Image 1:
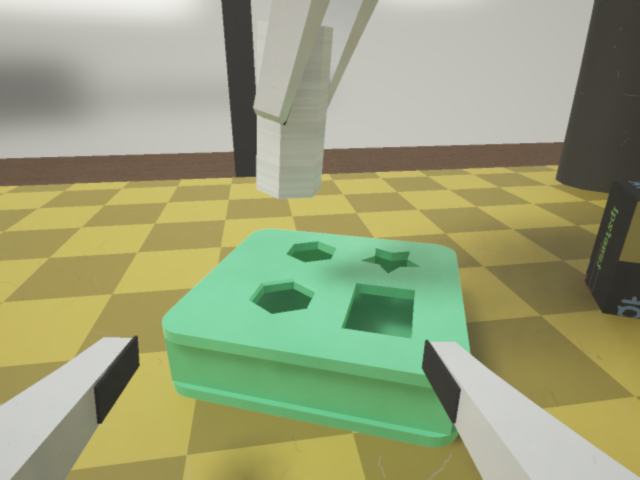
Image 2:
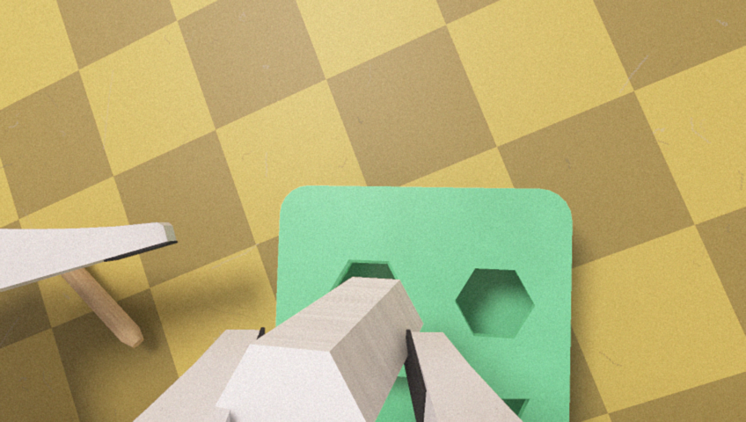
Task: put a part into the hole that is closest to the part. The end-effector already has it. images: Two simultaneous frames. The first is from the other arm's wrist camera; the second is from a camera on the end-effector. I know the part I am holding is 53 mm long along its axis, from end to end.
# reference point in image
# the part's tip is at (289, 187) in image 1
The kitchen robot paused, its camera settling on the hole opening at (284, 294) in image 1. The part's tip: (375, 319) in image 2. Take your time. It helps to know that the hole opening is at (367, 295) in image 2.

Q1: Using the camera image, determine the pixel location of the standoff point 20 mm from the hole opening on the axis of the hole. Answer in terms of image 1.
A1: (282, 247)
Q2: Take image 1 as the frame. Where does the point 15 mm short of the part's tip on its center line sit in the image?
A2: (291, 147)
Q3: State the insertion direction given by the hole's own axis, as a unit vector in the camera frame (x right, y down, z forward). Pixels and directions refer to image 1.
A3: [0.00, 0.92, 0.39]
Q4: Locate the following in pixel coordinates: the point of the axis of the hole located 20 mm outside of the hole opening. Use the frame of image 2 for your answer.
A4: (353, 305)
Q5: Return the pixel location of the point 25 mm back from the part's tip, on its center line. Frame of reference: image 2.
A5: (346, 353)
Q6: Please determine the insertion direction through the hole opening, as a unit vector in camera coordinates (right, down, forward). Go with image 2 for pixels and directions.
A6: [0.18, 0.04, 0.98]
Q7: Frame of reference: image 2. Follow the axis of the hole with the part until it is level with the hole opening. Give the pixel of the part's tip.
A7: (397, 297)
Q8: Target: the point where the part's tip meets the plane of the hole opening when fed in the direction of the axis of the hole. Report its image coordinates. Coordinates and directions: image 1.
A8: (292, 282)
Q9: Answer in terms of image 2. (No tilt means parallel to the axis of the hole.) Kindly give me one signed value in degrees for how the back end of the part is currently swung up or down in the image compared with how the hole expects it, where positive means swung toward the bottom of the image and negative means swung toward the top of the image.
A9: +5°
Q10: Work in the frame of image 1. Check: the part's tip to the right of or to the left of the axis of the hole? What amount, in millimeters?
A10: 3.4 mm right
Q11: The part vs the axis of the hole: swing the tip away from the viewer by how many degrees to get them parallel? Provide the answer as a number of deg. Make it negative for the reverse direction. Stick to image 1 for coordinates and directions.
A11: -4
